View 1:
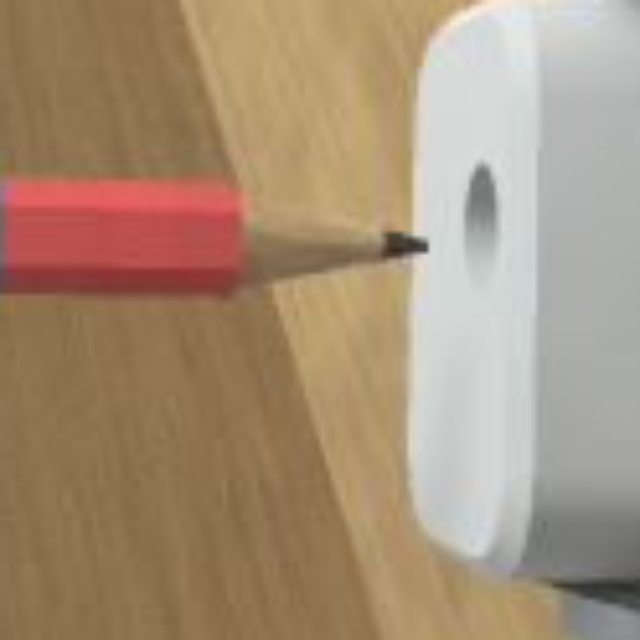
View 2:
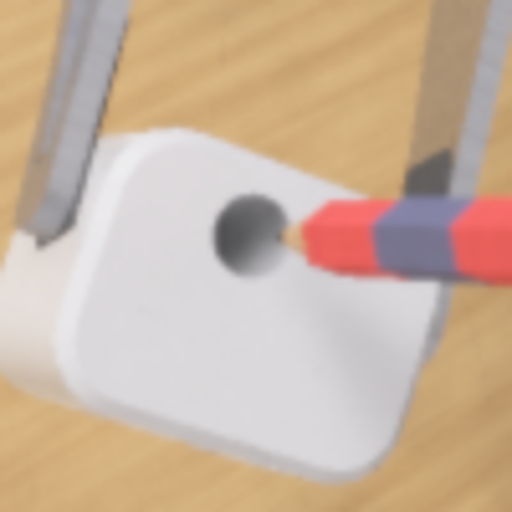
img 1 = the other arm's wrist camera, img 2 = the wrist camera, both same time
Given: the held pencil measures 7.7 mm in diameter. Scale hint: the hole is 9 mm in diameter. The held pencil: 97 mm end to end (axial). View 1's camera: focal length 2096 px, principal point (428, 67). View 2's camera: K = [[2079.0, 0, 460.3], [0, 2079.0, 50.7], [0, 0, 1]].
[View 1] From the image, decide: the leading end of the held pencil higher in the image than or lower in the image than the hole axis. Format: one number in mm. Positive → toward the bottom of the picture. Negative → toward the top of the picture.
1.4
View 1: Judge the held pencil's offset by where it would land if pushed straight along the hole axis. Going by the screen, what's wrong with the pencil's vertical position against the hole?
It's low
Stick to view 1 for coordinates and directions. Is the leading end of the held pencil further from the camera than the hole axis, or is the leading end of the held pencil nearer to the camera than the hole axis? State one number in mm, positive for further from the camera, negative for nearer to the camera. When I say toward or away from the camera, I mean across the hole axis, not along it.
-0.4
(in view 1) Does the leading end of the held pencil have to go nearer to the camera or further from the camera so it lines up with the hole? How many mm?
Further, 0.4 mm
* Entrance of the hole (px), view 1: (480, 226)
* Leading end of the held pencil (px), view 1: (427, 246)
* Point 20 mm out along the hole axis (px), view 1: (195, 219)
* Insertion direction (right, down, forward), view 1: [0.97, 0.04, 0.24]
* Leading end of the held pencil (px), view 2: (280, 237)
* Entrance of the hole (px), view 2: (252, 236)
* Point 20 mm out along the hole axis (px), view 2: (331, 237)
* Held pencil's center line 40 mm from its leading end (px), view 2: (461, 240)
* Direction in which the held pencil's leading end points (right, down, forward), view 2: [-0.47, 0.07, 0.88]
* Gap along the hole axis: 3.9 mm
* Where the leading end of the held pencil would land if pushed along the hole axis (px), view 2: (265, 237)
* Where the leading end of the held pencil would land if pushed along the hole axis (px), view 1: (481, 247)
